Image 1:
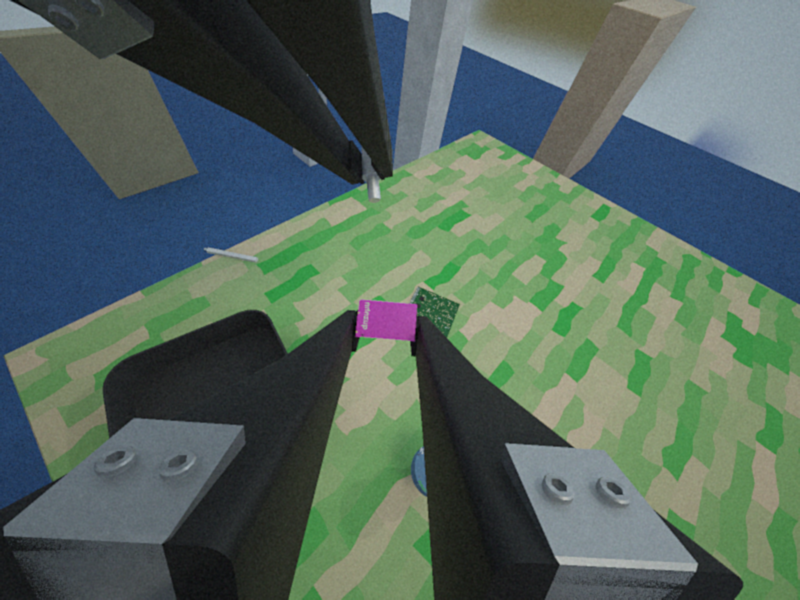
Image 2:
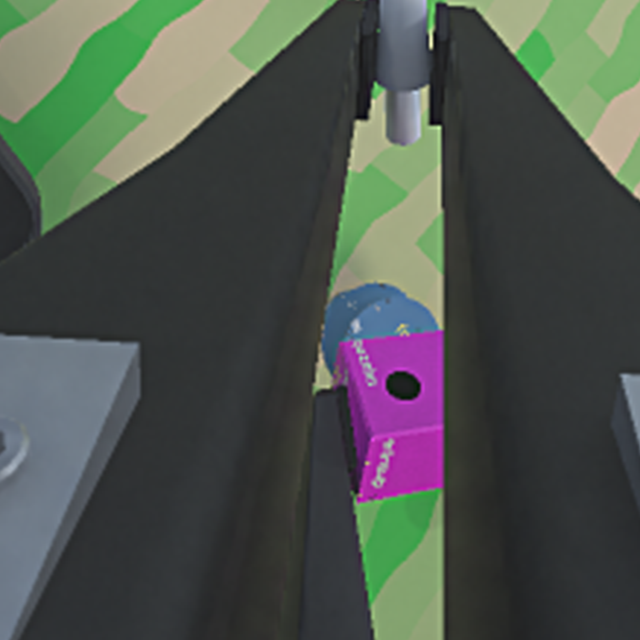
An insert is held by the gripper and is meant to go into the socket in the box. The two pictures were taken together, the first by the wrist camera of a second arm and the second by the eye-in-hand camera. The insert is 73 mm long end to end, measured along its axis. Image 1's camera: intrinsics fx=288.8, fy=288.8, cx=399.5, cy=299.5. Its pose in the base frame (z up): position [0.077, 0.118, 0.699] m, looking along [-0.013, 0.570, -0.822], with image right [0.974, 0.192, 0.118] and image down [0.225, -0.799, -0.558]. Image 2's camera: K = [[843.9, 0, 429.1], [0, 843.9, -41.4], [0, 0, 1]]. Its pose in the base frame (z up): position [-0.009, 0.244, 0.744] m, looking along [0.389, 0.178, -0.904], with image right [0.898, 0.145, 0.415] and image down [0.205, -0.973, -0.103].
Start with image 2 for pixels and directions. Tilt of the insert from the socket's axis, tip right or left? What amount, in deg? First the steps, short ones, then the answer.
Tip at (403, 135)
20 mm back along its center line: (403, 35)
If it were straight, that would be at (424, 32)
The difference has a component of 19.4 px left
At about 5.99 px/mm, that's 19.4 / 5.99 = 3.2 mm
Its rear end leans asin(3.2 / 20) = 9° that way, so its tip points right
Answer: right, 9°
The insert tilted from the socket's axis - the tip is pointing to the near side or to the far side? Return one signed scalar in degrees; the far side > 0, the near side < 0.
6
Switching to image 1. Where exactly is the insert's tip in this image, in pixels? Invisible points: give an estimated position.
(374, 200)
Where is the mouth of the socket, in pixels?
(381, 303)
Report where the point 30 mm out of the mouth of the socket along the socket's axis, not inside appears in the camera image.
(387, 241)
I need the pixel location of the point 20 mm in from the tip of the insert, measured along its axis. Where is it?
(370, 162)
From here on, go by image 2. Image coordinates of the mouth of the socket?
(403, 385)
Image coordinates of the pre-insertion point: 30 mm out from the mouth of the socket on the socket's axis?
(432, 258)
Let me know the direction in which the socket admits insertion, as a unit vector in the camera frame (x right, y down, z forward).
[-0.19, 0.93, 0.32]
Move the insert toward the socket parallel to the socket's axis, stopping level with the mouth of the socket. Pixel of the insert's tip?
(354, 368)
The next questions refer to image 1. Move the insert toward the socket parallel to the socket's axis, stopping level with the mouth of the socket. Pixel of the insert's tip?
(364, 303)
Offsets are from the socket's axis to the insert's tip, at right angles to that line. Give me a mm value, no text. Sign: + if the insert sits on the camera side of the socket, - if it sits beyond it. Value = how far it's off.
-5.9
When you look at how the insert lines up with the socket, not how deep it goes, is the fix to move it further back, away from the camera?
No
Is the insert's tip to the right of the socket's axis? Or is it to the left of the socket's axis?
left
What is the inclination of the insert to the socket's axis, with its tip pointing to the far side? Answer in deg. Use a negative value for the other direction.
1
